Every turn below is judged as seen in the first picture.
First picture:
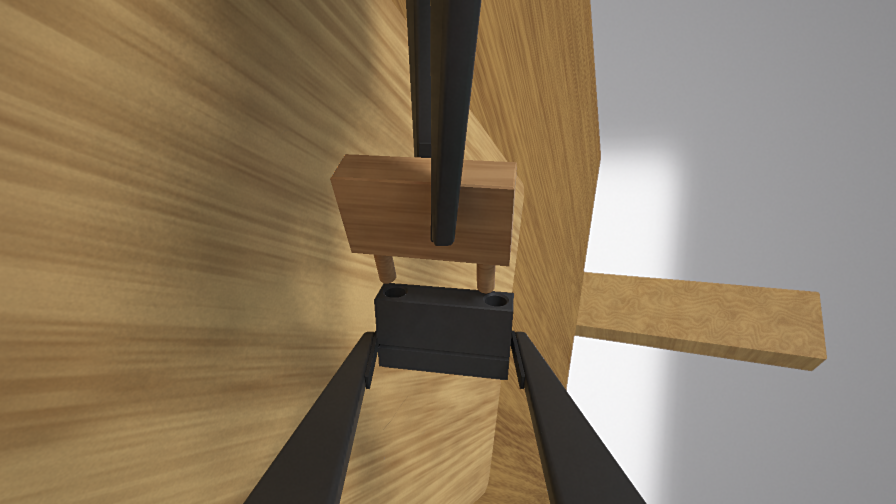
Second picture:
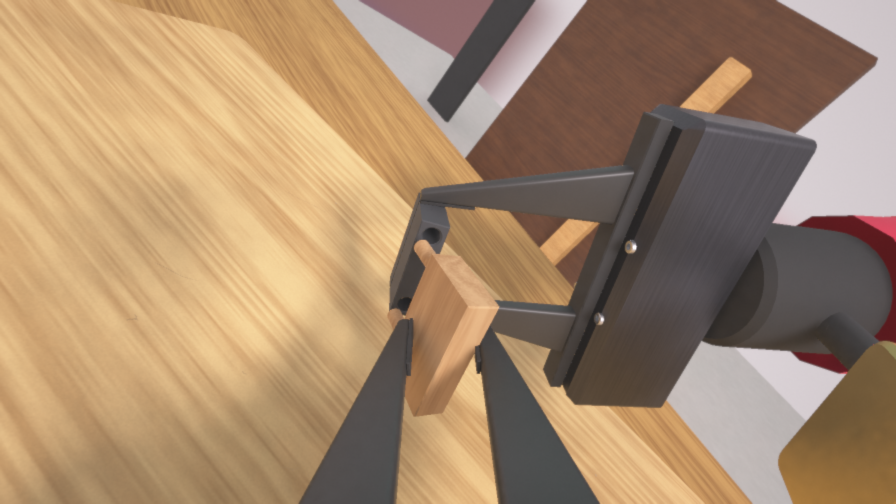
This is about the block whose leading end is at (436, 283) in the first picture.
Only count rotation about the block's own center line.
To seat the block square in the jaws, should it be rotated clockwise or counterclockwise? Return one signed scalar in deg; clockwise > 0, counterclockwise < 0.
-24
